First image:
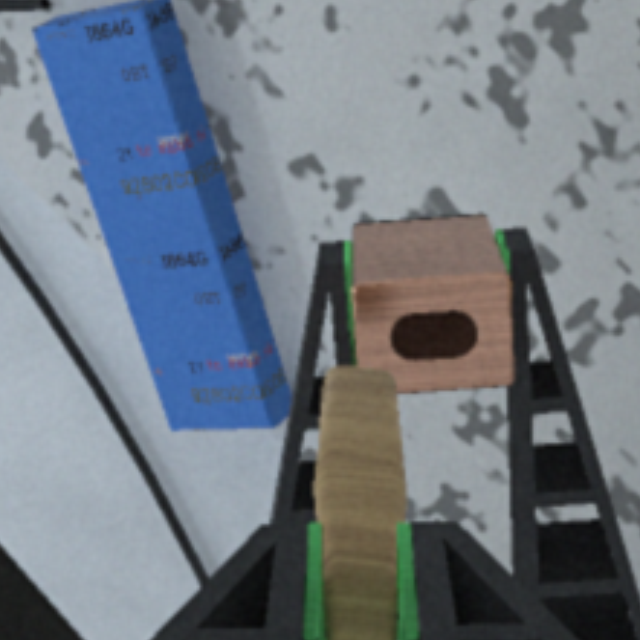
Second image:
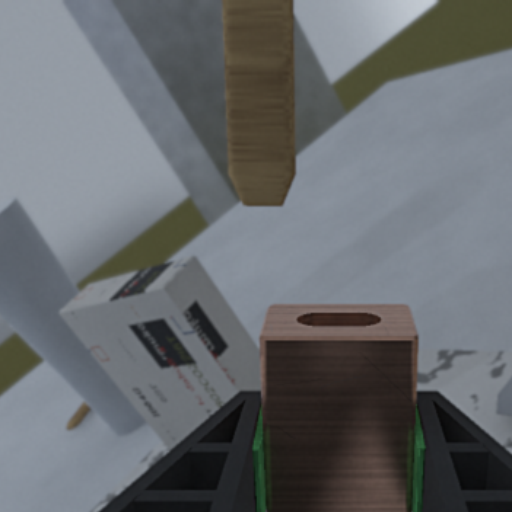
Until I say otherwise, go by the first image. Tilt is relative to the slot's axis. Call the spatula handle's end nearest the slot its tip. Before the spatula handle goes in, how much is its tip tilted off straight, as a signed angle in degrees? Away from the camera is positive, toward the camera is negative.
+5°
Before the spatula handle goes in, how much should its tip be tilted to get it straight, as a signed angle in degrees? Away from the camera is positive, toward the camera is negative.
-5°
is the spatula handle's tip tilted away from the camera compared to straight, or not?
yes
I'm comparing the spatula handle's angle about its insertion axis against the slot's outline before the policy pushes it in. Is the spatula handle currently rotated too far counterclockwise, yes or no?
No.
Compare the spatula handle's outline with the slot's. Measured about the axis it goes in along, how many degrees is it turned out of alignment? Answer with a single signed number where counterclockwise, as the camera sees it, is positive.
-10 degrees
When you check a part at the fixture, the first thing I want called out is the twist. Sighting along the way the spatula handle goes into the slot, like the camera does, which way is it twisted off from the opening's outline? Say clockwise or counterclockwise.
clockwise
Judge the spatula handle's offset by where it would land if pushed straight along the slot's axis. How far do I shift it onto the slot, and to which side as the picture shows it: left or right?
10 mm to the right
